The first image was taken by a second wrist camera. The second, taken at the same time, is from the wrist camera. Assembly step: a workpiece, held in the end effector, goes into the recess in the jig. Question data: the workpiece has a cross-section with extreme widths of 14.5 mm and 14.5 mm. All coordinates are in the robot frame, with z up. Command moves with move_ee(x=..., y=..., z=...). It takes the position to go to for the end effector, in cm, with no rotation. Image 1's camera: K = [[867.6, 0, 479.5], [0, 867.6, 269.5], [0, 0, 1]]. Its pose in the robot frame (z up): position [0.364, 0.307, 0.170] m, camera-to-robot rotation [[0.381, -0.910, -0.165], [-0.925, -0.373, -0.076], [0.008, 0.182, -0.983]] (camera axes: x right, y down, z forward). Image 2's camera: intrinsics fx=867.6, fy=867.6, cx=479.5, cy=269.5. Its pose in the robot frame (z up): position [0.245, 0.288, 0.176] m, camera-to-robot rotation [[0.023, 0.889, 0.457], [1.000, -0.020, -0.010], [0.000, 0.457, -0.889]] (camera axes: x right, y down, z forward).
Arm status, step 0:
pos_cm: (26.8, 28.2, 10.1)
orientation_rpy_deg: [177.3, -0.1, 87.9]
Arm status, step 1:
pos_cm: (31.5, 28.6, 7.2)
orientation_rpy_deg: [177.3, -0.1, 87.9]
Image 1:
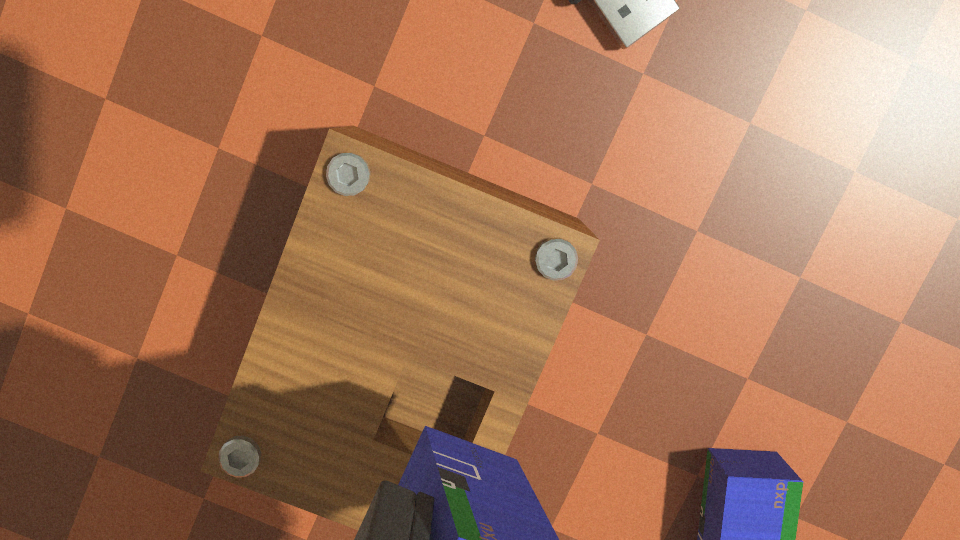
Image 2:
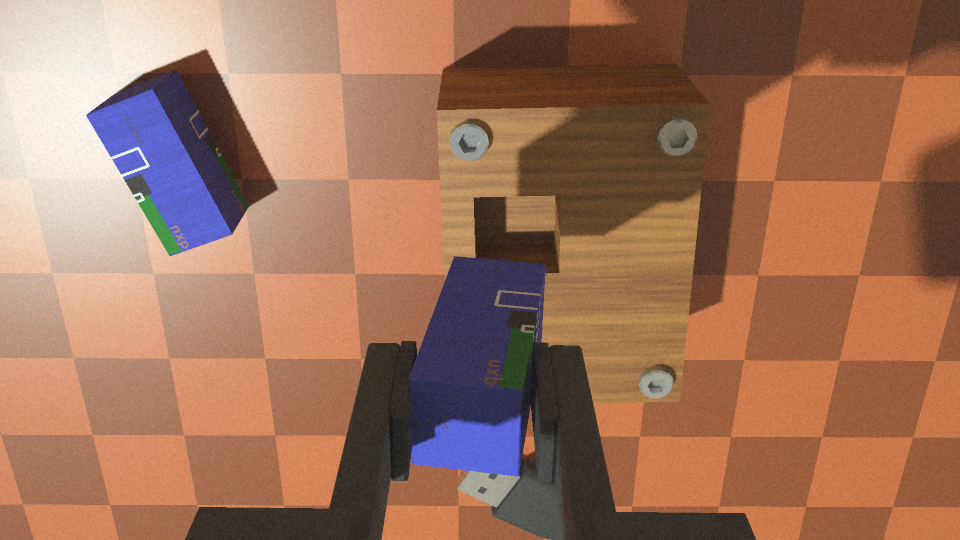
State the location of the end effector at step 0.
(26.8, 28.2, 10.1)

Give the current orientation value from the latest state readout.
[177.3, -0.1, 87.9]

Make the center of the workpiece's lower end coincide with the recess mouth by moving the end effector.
move_ee(x=31.5, y=29.0, z=4.8)
